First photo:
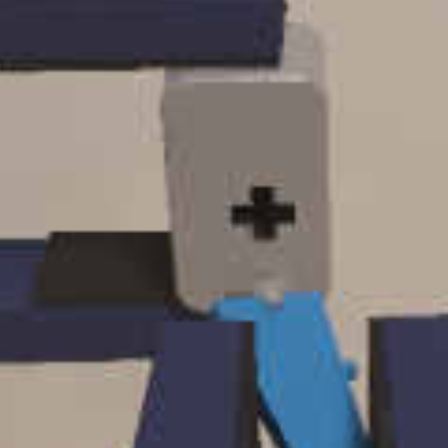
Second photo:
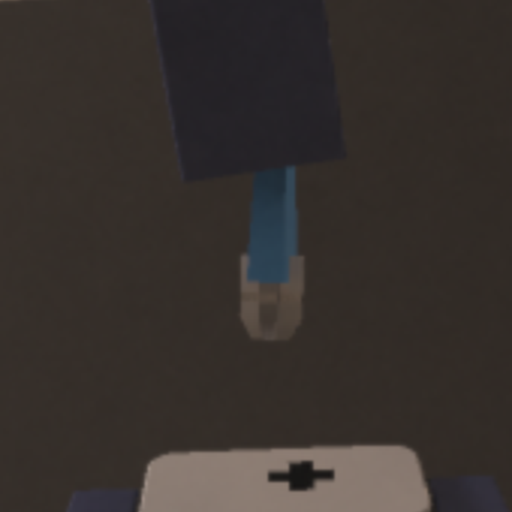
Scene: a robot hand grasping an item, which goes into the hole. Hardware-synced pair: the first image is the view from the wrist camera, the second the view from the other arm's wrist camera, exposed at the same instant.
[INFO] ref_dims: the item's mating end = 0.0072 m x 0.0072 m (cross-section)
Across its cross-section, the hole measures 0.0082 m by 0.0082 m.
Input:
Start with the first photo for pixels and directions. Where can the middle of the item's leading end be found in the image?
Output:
(250, 276)

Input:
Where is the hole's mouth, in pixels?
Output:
(263, 214)

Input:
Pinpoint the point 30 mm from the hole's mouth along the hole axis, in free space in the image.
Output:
(260, 355)

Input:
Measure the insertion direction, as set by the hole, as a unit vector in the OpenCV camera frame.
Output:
[0.00, -0.55, 0.83]

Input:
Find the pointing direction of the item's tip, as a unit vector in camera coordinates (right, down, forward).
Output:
[-0.27, -0.58, 0.77]

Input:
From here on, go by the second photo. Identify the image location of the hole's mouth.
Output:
(301, 475)

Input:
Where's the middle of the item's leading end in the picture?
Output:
(271, 339)

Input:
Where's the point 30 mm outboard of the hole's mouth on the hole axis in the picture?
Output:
(293, 241)

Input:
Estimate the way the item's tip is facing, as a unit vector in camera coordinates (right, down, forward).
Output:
[-0.03, 0.99, 0.14]

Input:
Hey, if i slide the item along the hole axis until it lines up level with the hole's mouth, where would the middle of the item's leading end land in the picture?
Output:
(276, 481)

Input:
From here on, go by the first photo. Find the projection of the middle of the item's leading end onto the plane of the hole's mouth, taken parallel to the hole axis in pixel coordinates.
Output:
(252, 194)

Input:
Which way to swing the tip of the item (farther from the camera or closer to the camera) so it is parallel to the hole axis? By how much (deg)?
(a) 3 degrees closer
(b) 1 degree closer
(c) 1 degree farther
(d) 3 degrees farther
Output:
d

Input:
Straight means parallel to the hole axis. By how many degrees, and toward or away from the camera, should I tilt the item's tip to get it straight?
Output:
3 degrees, away from the camera.

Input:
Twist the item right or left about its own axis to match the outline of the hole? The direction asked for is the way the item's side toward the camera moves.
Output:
left

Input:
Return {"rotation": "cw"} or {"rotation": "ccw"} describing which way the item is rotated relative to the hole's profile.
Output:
{"rotation": "cw"}

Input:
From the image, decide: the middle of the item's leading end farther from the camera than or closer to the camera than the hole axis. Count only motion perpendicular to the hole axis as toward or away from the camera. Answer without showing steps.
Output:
closer

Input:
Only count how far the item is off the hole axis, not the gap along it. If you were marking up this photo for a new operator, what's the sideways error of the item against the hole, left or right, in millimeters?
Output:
Left, 1.5 mm

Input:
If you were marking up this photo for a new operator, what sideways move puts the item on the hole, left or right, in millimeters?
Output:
Right, 1.5 mm

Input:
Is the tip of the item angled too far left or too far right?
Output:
Too far left

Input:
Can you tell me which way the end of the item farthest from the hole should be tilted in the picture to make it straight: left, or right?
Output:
Left

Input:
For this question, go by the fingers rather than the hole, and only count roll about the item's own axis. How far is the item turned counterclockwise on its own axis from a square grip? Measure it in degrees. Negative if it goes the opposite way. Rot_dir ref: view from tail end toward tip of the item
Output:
-8

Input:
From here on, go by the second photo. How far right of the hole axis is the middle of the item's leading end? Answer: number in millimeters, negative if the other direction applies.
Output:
-3.1

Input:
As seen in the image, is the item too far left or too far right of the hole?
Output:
Too far left
